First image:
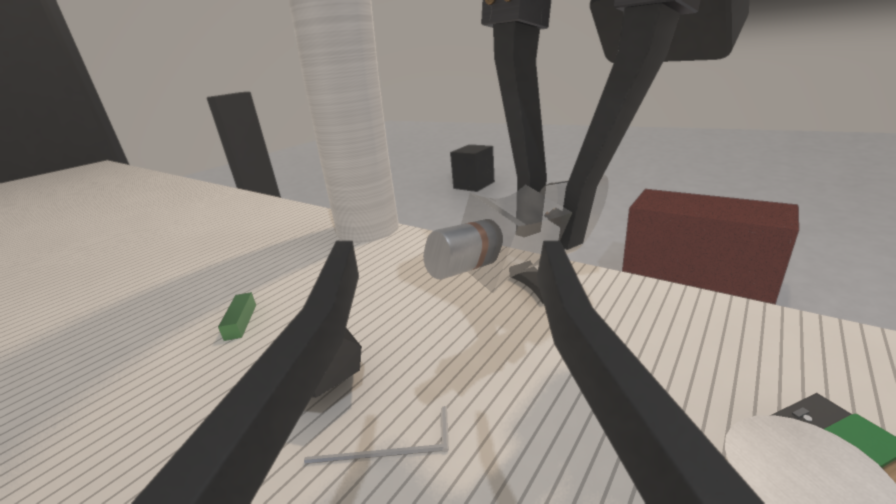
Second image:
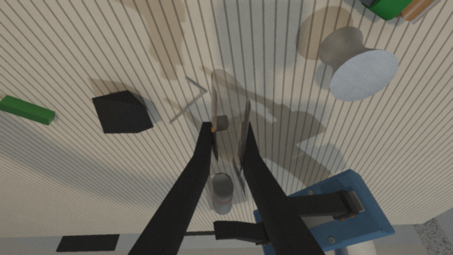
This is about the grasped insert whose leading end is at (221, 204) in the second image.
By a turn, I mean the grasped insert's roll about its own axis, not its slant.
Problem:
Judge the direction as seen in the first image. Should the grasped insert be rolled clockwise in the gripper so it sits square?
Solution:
No

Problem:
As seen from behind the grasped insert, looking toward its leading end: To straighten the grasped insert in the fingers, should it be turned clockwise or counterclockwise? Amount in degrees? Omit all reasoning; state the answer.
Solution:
17° clockwise

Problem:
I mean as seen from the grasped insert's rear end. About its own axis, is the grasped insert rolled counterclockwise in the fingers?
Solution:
Yes

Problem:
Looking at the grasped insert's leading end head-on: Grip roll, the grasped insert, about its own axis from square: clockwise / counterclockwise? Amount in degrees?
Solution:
17° clockwise

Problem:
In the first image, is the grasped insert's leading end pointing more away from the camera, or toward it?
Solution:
Toward
